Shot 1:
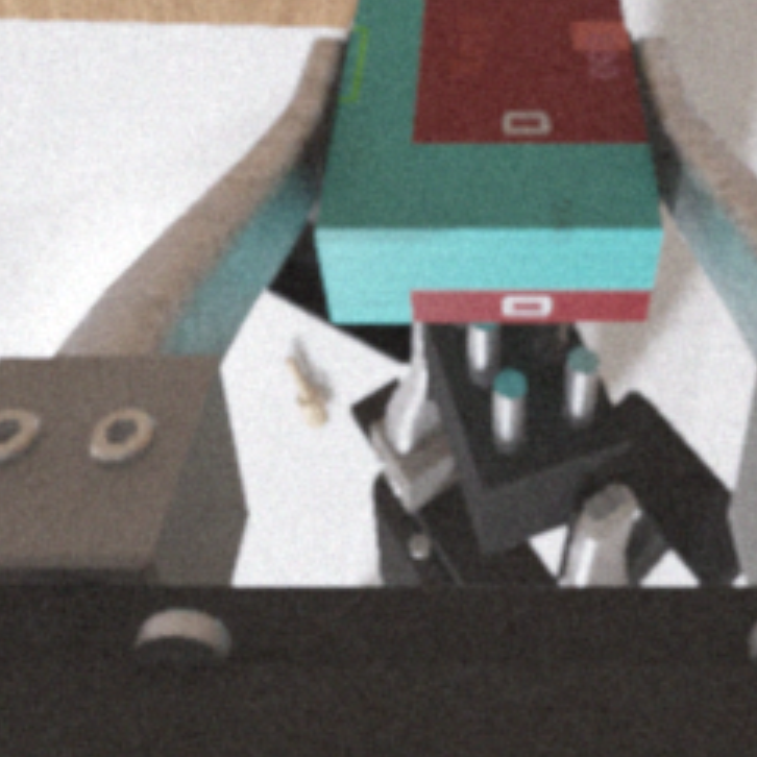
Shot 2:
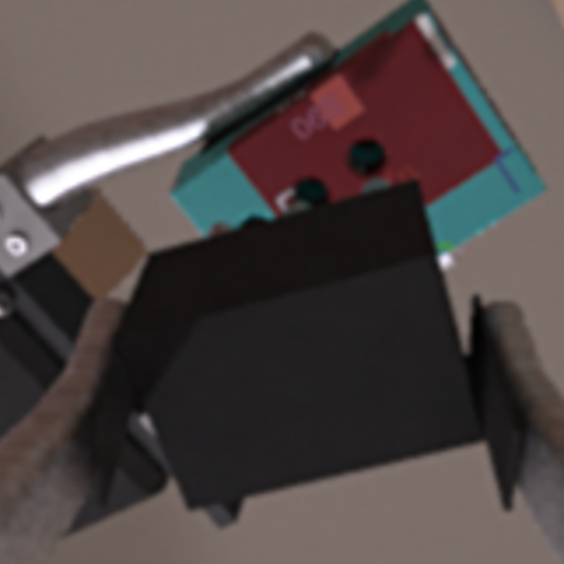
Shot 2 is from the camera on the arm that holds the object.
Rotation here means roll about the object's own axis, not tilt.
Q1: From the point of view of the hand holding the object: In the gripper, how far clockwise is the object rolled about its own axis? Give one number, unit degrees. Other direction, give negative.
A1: -17.2
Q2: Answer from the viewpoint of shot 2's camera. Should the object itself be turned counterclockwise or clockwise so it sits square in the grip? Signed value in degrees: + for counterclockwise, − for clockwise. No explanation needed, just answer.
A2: -17.2
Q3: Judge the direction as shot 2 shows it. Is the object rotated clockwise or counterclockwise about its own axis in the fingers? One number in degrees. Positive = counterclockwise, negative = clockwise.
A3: 17.2
